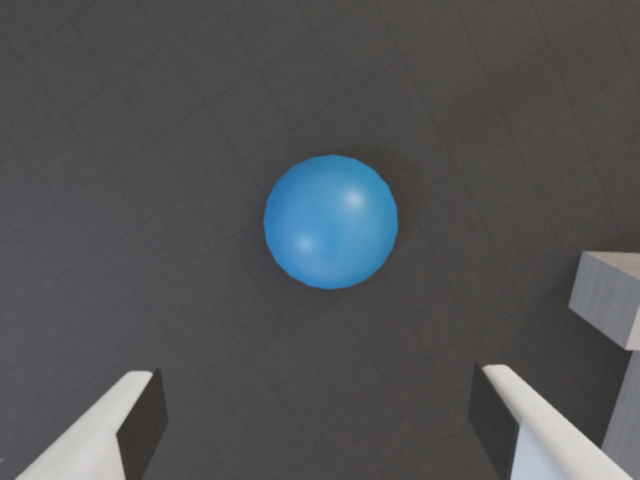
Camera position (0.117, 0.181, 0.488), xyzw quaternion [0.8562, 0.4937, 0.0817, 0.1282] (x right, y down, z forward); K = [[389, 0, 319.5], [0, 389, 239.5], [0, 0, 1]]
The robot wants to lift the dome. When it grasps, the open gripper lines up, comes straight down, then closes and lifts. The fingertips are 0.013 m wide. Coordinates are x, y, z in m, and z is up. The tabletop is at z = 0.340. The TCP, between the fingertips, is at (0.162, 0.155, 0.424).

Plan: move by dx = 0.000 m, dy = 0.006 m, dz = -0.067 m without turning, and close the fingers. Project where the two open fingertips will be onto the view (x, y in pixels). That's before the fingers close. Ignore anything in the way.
(246, 259) and (413, 257)

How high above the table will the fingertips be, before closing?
0.017 m

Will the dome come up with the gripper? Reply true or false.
false
